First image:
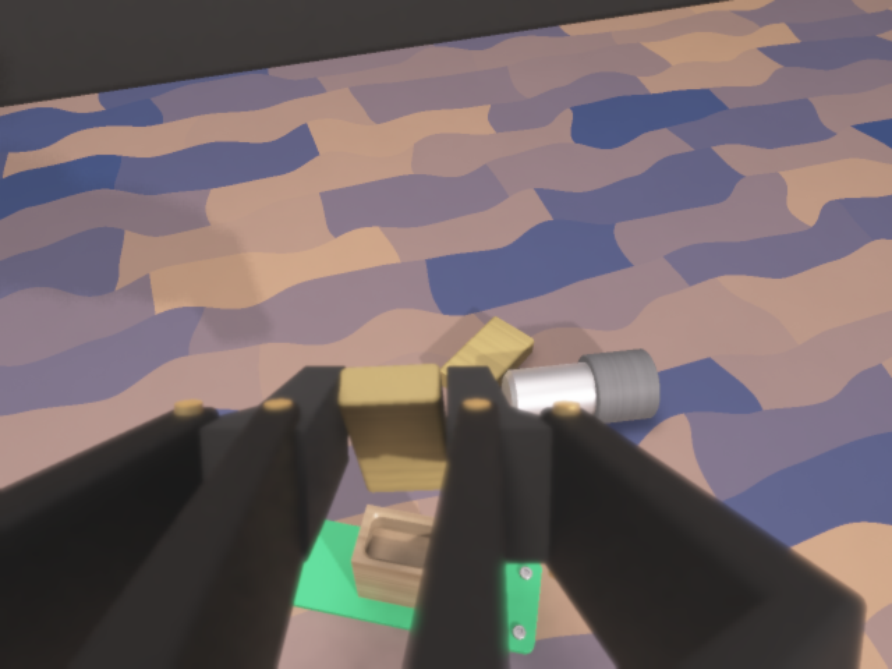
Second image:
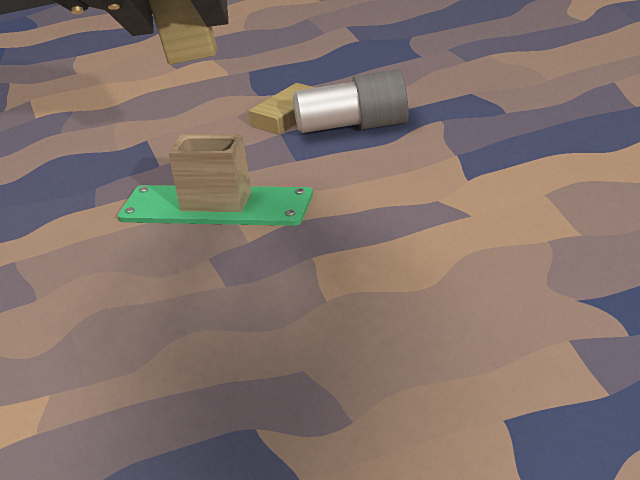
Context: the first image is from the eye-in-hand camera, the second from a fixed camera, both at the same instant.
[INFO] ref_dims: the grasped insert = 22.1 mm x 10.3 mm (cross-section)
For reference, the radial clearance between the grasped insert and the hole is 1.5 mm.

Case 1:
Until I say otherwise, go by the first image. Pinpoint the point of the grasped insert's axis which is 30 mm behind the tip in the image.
(394, 408)

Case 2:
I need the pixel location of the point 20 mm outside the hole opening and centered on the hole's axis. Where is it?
(406, 512)

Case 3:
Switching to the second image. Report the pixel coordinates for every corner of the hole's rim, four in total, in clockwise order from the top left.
(184, 136), (235, 136), (227, 150), (175, 150)

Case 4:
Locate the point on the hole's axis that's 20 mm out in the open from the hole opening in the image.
(198, 104)

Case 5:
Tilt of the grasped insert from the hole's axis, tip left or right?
right

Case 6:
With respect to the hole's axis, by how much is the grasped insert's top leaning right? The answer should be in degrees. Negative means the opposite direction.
-6

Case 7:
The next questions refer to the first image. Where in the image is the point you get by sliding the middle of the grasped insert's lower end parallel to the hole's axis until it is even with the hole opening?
(411, 542)

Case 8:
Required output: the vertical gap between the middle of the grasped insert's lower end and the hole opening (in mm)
44 mm

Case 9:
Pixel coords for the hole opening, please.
(407, 541)

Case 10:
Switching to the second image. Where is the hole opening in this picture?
(205, 143)

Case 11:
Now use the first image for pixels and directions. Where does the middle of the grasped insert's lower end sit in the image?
(410, 474)

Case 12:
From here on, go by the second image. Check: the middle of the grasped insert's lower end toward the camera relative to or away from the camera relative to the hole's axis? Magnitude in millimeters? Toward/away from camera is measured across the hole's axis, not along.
toward, 1 mm

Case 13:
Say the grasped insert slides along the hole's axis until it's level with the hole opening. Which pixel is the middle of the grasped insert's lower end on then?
(208, 143)

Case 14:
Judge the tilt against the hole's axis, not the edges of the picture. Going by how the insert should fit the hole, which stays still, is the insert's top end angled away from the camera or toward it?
The top end is angled 2 degrees away from the camera.

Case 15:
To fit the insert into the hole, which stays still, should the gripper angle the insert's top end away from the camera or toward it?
Angle the top end 2 degrees toward the camera.

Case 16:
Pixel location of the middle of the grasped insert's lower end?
(192, 56)

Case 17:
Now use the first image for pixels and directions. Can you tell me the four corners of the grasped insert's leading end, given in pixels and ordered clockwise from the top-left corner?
(371, 459), (450, 456), (450, 488), (368, 491)

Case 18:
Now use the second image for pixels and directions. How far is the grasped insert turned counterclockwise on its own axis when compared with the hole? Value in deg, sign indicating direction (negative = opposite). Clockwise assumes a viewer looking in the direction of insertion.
11

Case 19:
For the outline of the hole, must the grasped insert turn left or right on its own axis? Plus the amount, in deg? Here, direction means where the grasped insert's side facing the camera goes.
left, 11°

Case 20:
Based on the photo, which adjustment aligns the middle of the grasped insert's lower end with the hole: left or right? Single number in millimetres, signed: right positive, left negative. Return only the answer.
-1

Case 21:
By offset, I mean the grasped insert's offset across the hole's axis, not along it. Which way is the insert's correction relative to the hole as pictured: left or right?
Left
